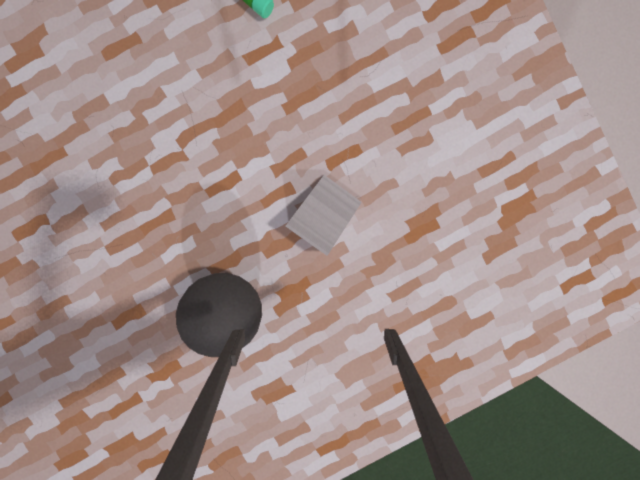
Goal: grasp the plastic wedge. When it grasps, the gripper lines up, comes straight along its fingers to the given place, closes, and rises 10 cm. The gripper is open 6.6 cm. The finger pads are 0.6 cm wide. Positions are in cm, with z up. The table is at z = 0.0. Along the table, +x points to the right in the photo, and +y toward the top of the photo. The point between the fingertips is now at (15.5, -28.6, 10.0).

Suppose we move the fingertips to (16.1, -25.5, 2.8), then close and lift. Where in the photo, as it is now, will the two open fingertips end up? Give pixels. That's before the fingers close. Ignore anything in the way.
(276, 251) and (369, 251)

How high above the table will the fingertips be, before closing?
2.8 cm

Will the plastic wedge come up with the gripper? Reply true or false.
false
